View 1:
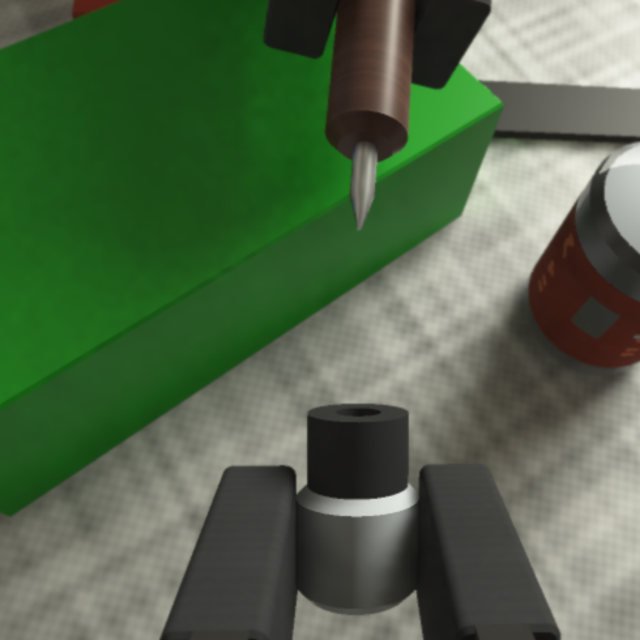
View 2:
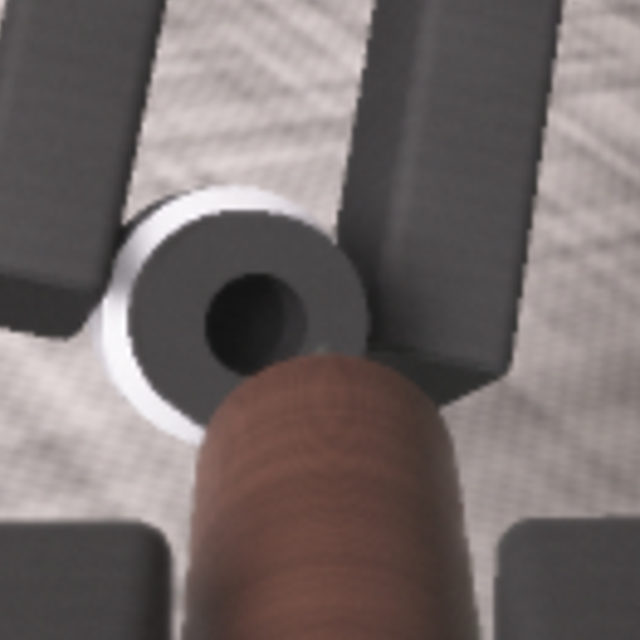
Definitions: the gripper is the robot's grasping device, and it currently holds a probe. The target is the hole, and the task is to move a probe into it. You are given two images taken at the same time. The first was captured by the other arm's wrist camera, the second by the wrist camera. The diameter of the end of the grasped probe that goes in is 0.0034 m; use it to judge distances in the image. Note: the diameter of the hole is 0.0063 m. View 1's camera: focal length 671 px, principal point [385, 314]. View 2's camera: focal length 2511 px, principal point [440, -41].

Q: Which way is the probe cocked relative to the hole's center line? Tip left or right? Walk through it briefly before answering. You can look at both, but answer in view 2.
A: Tip at [323, 347]
20 mm back along its center line: [328, 530]
If it were straight, that would be at [399, 373]
The difference has a component of 65.3 px left
At about 22.74 px/mm, that's 65.3 / 22.74 = 2.9 mm
Its tail end leans asin(2.9 / 20) = 8° that way, so its tip points right
Answer: Right
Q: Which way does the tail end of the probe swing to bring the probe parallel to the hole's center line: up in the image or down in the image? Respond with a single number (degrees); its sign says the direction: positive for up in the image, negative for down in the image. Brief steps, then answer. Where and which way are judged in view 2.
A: Tip at [323, 347]
20 mm back along its center line: [328, 530]
If it were straight, that would be at [399, 373]
The difference has a component of 158.5 px down in the image
At about 23.43 px/mm, that's 158.5 / 23.43 = 6.8 mm
Its tail end leans asin(6.8 / 20) = 20° that way, so its tip points up in the image
Answer: +20
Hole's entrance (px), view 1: [358, 412]
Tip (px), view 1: [359, 229]
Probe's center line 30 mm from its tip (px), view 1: [373, 48]
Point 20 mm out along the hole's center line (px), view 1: [359, 265]
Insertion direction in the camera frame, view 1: [-0.01, 1.00, 0.04]
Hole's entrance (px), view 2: [256, 325]
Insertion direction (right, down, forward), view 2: [-0.21, 0.09, 0.97]
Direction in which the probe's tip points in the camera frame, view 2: [-0.05, -0.25, 0.97]
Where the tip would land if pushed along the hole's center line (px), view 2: [256, 325]
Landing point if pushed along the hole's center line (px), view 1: [358, 412]
